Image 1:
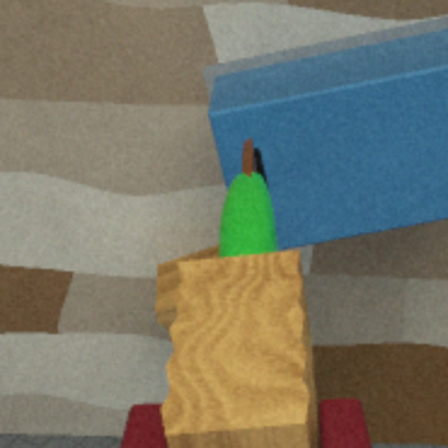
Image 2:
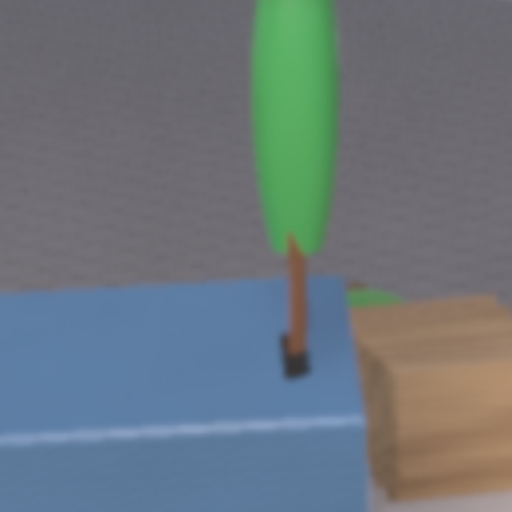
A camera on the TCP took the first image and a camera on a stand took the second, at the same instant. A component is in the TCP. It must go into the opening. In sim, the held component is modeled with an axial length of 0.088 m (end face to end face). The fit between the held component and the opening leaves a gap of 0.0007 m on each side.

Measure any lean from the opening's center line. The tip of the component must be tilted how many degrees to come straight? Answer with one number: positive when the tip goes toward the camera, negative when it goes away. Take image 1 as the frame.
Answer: -11°
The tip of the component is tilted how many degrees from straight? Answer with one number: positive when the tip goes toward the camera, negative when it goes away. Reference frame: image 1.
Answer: +11°
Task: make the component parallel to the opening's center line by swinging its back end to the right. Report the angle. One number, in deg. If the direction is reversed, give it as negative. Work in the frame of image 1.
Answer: -1
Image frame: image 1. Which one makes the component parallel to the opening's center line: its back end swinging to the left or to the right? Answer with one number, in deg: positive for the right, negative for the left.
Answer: -1
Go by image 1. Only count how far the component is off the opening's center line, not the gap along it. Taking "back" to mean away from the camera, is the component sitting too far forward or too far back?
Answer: too far forward
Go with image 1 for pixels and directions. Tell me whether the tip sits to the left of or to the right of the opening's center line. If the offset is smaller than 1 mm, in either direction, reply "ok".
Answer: Left
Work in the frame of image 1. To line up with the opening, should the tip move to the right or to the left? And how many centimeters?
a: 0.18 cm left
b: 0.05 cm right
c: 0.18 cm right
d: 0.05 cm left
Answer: c
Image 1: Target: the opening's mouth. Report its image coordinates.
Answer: (257, 172)
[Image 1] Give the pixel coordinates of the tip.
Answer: (250, 157)
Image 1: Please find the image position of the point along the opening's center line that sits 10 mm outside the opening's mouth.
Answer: (256, 189)
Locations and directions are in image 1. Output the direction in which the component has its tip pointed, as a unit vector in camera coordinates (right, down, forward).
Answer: [-0.01, -0.56, 0.83]
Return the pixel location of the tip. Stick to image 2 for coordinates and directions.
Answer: (299, 340)
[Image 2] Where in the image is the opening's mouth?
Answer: (295, 356)
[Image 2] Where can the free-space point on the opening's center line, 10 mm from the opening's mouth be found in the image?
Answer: (293, 288)
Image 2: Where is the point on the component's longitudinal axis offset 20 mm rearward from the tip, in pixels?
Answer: (297, 187)
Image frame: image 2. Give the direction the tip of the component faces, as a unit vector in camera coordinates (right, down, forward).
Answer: [0.02, 0.92, 0.39]
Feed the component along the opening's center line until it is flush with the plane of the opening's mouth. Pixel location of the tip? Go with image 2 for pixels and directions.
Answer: (300, 381)
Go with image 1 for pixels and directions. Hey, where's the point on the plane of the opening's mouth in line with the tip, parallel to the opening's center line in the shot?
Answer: (250, 148)
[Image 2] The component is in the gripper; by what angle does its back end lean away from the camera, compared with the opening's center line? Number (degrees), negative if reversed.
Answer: +11
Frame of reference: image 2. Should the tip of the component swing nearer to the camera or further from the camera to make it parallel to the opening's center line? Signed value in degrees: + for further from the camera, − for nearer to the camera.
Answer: +11
